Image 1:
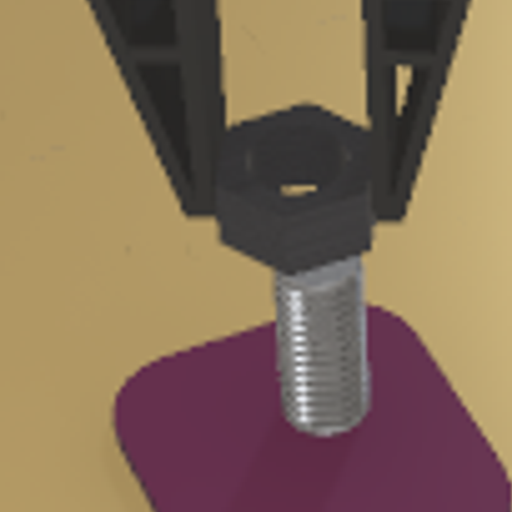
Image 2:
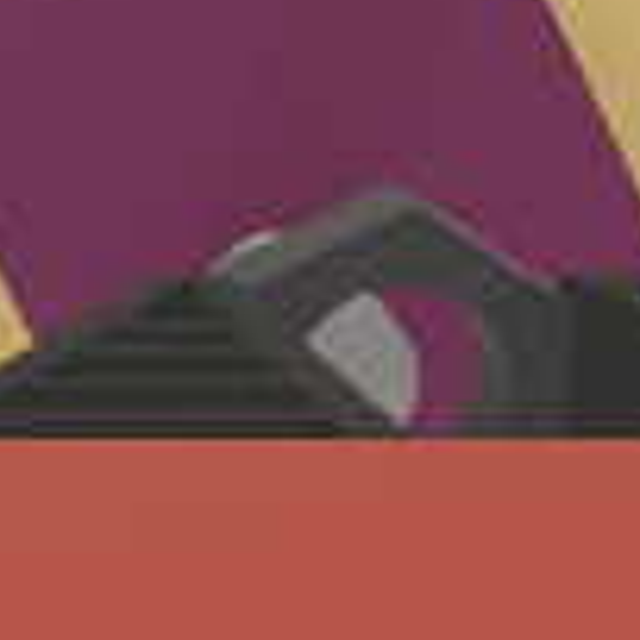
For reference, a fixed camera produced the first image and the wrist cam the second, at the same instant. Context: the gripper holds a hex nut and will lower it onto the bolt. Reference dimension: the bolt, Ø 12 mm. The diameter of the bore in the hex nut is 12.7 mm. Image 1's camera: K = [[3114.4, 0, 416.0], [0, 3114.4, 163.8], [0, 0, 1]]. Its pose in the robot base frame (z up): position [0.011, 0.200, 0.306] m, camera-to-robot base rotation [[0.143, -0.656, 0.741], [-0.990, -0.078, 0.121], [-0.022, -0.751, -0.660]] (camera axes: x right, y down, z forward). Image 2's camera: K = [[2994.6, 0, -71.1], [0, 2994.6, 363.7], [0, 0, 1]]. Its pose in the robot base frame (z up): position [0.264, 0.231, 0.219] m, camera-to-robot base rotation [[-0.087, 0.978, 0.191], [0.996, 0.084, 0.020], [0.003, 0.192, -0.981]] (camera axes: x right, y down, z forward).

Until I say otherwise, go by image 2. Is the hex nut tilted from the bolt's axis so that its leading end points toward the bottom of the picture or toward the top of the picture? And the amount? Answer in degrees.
0°

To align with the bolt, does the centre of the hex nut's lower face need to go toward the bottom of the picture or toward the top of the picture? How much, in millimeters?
3.3 mm down

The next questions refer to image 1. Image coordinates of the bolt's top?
(317, 256)

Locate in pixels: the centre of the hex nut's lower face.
(300, 219)

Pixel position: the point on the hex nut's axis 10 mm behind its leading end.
(297, 159)

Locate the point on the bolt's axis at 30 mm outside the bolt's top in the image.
(306, 78)

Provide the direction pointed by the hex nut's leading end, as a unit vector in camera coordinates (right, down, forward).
[0.02, 0.75, 0.66]

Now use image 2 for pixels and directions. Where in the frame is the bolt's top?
(329, 384)

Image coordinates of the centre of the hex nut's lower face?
(374, 361)

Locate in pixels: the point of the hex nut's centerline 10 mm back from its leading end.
(400, 394)

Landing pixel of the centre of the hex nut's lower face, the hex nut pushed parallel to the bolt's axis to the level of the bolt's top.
(352, 333)

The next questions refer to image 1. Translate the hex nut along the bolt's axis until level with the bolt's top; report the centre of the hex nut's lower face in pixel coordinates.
(304, 273)

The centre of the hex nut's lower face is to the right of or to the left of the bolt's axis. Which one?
Left

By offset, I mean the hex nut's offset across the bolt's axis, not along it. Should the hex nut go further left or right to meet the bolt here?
right
